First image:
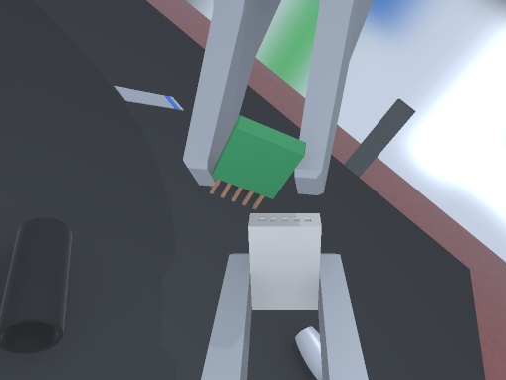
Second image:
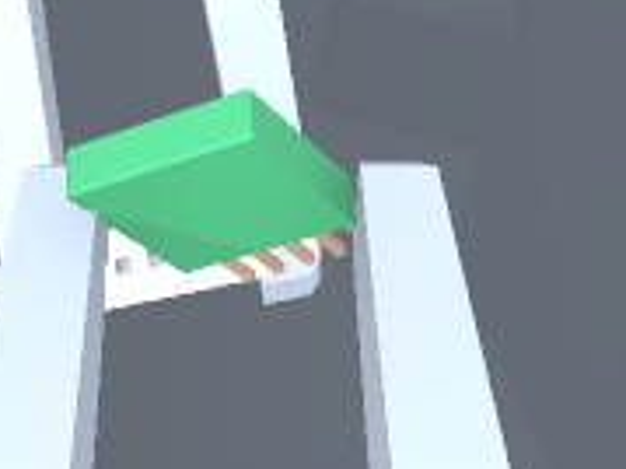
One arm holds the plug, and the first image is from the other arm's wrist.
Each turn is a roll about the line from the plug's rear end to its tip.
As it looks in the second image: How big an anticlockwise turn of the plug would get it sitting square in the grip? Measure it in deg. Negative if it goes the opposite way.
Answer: -4

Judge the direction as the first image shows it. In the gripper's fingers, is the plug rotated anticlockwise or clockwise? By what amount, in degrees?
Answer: anticlockwise, 4°

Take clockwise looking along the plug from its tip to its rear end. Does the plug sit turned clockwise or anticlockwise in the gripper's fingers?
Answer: clockwise

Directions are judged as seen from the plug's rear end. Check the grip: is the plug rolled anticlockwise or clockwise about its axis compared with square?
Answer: anticlockwise
